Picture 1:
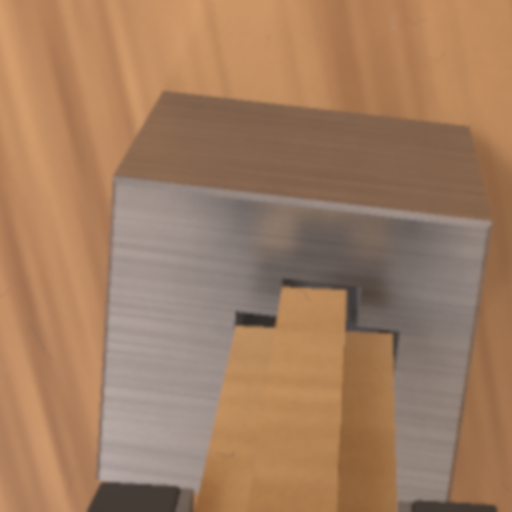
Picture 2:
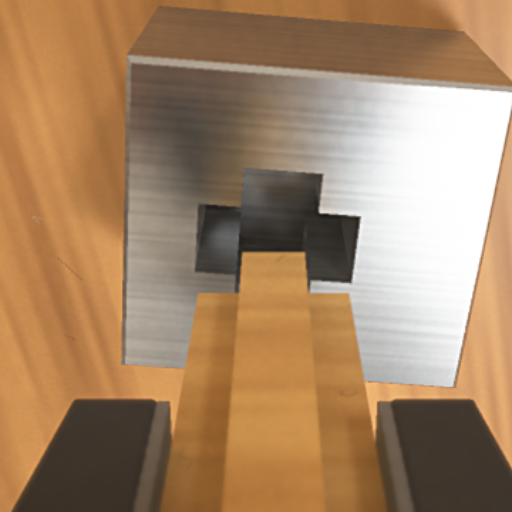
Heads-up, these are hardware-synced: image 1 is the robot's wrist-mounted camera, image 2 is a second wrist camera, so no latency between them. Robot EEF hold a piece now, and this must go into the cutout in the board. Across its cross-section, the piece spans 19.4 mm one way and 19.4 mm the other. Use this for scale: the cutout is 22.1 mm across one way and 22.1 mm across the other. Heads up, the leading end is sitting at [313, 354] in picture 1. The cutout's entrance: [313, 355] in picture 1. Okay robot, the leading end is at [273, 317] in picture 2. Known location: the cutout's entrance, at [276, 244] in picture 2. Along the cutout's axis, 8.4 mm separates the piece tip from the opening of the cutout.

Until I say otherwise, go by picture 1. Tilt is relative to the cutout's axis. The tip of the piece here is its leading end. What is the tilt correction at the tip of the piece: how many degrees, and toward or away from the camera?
2° away from the camera
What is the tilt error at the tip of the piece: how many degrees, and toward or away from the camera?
2° toward the camera
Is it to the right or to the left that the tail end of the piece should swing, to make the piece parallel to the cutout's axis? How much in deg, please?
0 degrees
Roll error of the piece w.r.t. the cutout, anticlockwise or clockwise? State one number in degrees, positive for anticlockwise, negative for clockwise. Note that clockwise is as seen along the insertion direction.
5
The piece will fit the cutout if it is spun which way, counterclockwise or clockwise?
clockwise
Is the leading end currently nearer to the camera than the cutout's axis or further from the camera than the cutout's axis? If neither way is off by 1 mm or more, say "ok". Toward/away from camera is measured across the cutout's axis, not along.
nearer
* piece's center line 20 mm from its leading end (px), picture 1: [301, 479]
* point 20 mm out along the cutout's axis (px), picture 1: [302, 465]
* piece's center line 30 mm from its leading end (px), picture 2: [273, 484]
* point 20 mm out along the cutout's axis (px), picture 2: [277, 327]
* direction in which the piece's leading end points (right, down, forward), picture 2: [0.00, -0.34, 0.94]
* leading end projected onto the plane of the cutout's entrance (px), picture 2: [273, 283]
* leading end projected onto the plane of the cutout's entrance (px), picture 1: [317, 315]
